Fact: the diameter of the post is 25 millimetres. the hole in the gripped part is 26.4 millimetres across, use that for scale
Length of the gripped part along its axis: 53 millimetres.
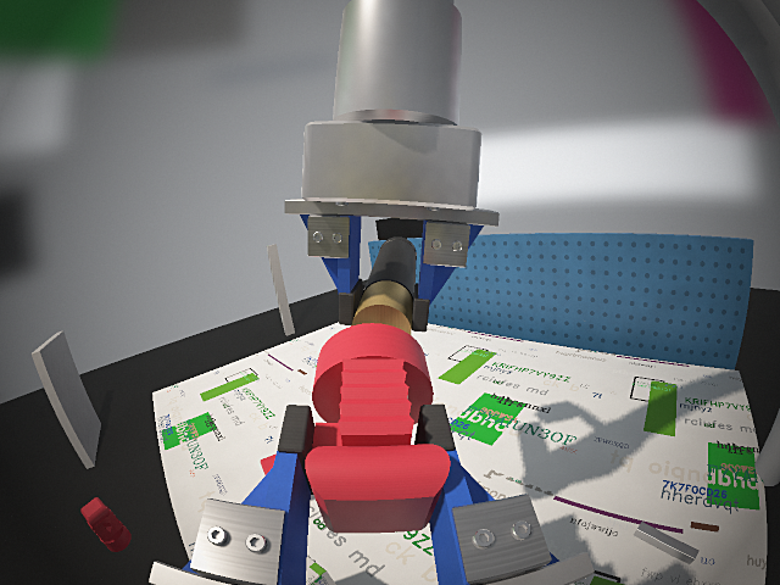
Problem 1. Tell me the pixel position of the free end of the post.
(381,331)
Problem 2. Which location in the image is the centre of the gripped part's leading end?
(371,367)
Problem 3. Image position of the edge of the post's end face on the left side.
(351,324)
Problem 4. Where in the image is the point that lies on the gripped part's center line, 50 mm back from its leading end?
(378,506)
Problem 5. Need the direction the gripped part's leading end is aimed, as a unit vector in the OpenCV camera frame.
[-0.07, -0.48, 0.88]
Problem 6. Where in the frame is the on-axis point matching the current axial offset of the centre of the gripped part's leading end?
(372,372)
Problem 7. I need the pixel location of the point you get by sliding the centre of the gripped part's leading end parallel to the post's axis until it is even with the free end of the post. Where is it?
(380,326)
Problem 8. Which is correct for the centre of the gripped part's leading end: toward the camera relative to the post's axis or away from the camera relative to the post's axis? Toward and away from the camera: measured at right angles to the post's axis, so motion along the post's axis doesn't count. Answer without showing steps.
toward
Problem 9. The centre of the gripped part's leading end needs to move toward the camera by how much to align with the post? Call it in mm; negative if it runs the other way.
-2
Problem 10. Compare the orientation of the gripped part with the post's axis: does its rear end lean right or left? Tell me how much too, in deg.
right, 10 deg
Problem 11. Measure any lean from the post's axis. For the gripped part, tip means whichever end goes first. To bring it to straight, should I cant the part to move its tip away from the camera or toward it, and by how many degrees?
Tip away from the camera, 2°
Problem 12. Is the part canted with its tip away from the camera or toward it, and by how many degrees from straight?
Tip toward the camera, 2°
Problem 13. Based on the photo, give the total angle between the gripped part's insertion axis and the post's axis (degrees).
10 deg
